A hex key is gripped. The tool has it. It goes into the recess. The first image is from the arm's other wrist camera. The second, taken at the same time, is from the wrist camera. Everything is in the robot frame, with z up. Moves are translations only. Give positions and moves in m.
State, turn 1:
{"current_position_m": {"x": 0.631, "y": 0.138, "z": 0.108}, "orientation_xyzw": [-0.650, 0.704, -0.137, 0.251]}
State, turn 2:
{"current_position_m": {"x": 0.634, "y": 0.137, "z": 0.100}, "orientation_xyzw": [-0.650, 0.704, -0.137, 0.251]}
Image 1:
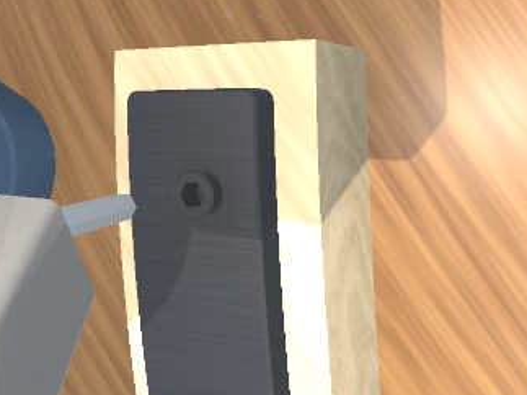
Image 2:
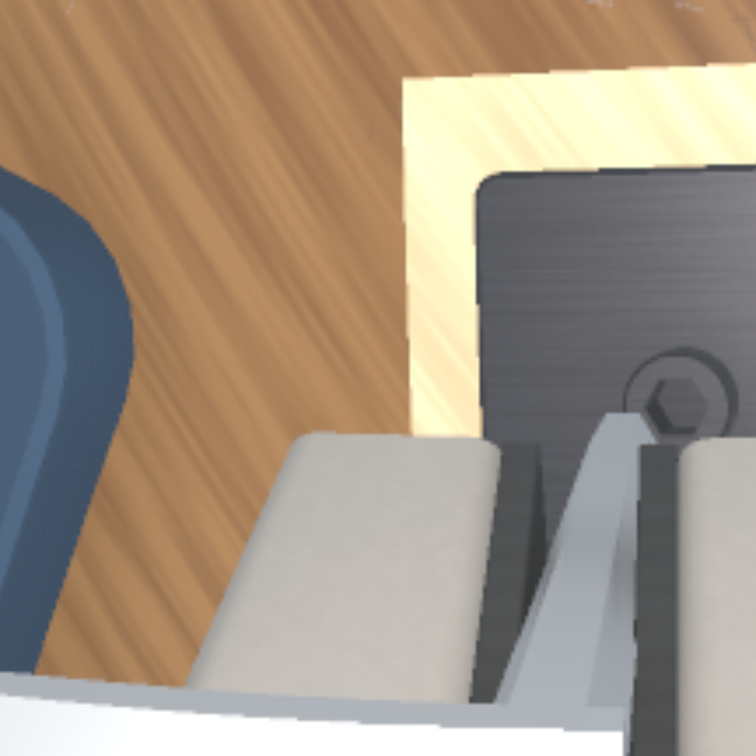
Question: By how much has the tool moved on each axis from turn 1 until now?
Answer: {"x": 0.003, "y": -0.001, "z": -0.008}
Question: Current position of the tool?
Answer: {"x": 0.634, "y": 0.137, "z": 0.100}
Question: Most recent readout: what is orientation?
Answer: [-0.650, 0.704, -0.137, 0.251]
